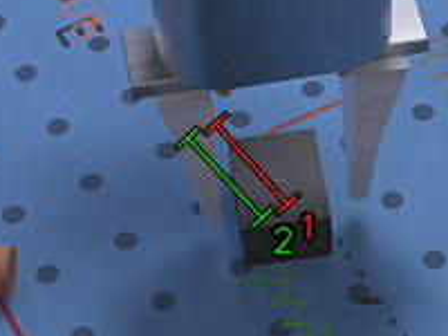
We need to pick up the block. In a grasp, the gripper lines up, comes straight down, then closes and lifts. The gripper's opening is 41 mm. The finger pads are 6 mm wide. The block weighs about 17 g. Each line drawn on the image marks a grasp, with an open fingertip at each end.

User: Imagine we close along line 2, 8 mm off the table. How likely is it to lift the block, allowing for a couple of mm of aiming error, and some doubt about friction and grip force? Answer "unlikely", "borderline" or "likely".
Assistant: unlikely
